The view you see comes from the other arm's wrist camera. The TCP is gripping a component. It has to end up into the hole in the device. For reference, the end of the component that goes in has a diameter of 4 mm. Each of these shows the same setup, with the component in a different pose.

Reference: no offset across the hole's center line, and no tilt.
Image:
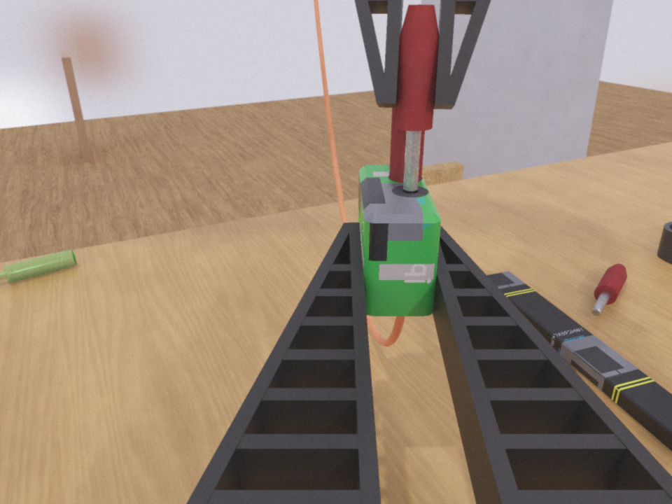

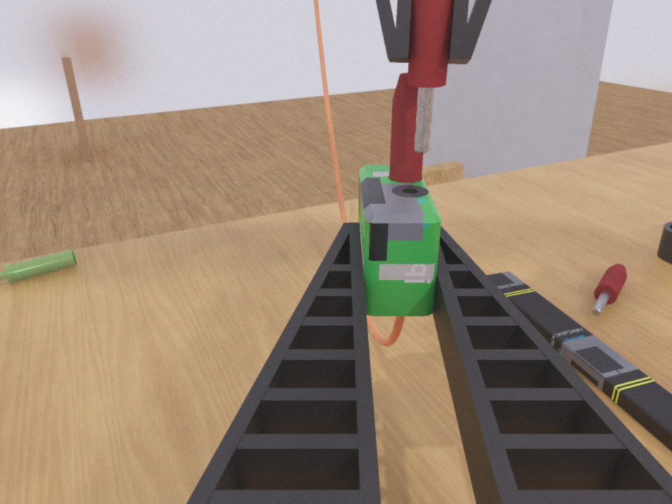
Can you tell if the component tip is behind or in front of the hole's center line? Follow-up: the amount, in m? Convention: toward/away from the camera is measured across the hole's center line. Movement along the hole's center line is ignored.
In front, 0.0019 m
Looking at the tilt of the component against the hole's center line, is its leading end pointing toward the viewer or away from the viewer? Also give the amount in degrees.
Away, 4 degrees

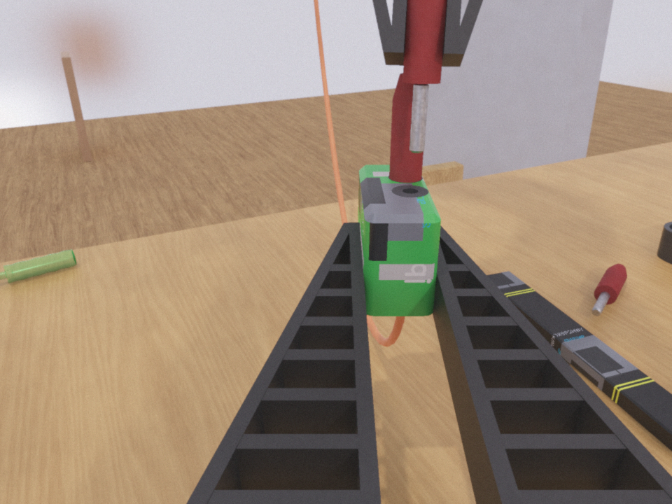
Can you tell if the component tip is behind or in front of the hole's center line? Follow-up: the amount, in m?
In front, 0.0016 m
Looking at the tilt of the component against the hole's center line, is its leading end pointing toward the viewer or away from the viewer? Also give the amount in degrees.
Toward, 5 degrees

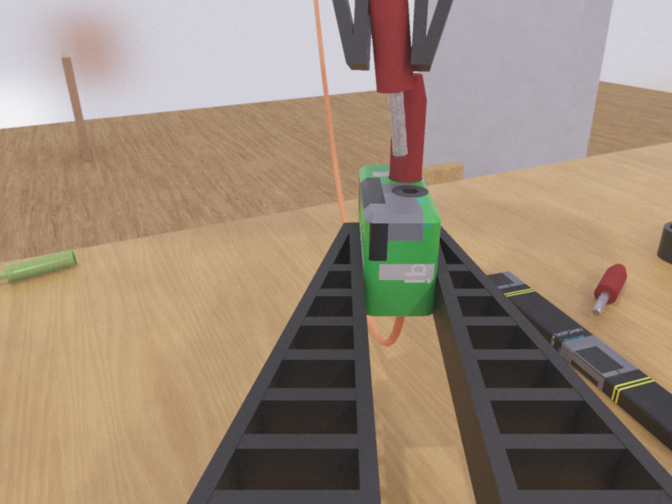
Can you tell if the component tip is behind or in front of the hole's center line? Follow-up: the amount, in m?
Behind, 0.0004 m

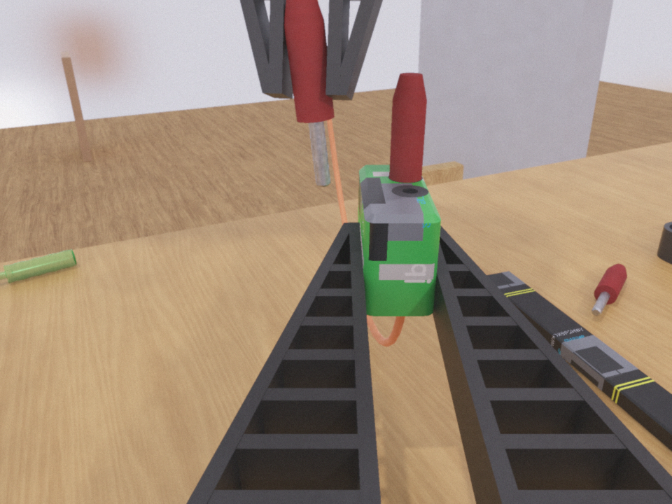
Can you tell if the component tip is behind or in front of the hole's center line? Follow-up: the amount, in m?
In front, 0.0071 m
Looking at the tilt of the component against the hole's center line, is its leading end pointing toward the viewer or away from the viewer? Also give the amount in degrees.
0 degrees

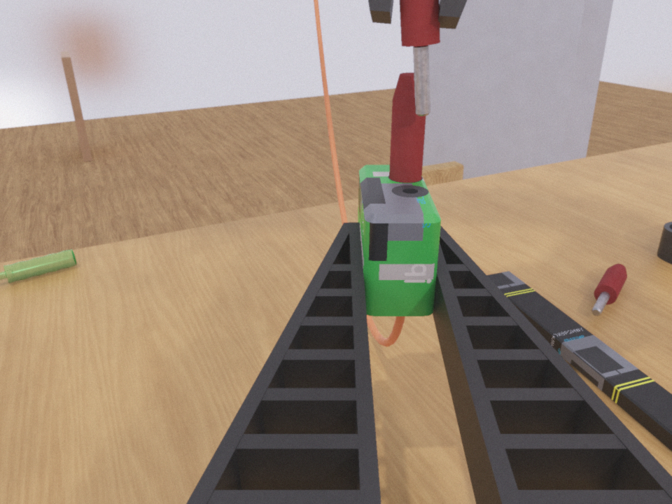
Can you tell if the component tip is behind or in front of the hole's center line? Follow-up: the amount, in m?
Behind, 0.0019 m
